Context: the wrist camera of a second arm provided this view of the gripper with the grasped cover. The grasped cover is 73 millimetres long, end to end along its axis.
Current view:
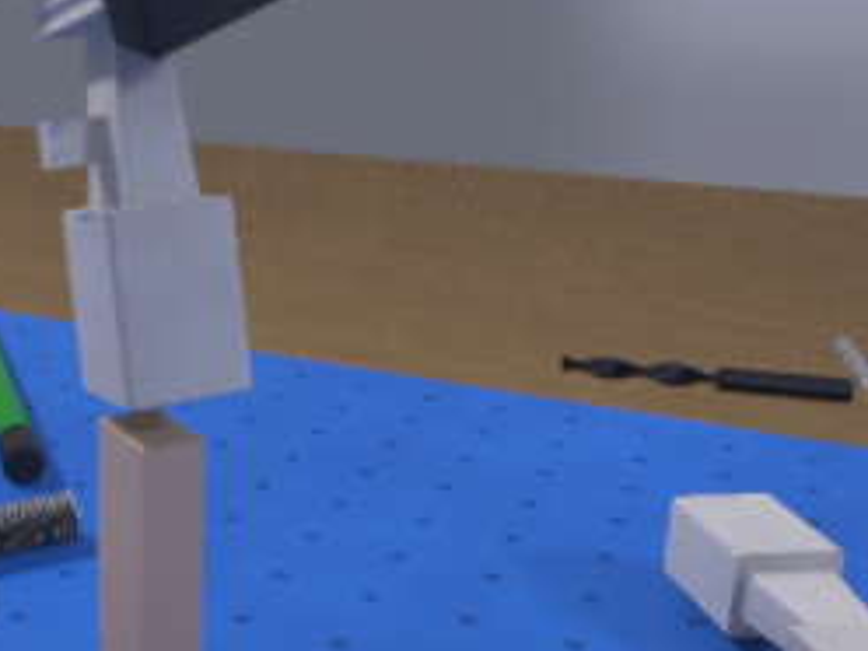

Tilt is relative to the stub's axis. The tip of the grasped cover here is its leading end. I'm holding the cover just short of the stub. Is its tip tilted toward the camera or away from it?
Toward the camera.

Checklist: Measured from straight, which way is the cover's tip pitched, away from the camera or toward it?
The tip is pitched 10° toward the camera.

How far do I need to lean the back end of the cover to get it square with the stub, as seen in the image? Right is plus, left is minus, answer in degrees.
7°

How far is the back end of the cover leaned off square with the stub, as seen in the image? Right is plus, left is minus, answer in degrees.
-7°

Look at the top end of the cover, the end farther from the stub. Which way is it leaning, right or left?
Left

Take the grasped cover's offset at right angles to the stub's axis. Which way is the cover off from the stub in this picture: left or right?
right

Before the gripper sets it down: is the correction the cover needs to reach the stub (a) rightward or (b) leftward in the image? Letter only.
b

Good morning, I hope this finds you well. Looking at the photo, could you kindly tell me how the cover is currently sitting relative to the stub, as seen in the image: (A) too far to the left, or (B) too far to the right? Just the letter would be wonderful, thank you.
B
